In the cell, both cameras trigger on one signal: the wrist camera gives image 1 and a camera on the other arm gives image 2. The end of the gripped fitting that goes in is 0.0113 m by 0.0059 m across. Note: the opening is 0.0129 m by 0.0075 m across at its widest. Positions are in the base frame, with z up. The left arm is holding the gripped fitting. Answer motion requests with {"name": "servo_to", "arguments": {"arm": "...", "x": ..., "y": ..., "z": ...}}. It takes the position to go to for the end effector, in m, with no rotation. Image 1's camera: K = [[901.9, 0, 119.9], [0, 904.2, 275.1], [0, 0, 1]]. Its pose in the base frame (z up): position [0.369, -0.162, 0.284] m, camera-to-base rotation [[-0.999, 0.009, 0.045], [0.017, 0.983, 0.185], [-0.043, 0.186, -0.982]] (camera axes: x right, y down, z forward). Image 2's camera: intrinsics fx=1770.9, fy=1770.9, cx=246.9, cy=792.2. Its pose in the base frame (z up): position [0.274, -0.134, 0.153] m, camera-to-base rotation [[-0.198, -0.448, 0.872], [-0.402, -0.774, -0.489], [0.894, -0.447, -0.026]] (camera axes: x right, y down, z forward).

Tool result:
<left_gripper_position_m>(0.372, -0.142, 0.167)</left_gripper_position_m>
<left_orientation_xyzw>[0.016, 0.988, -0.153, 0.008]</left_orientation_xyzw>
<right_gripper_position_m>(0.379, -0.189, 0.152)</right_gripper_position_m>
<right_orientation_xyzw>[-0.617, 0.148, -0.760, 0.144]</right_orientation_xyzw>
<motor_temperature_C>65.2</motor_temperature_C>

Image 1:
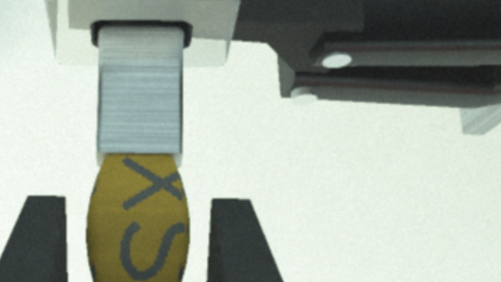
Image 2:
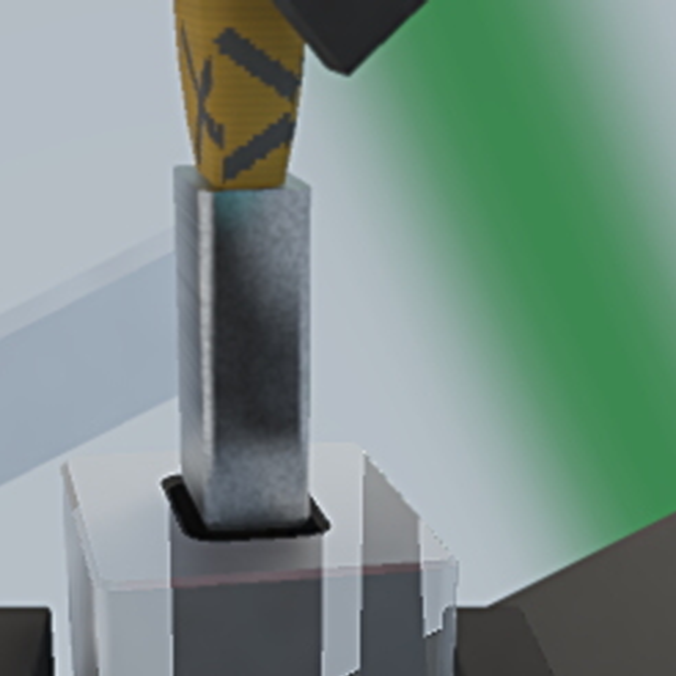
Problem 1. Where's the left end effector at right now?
(0.372, -0.142, 0.167)
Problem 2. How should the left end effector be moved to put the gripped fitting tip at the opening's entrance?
{"name": "servo_to", "arguments": {"arm": "left", "x": 0.372, "y": -0.142, "z": 0.167}}
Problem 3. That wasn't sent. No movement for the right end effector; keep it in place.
{"name": "servo_to", "arguments": {"arm": "right", "x": 0.379, "y": -0.189, "z": 0.152}}
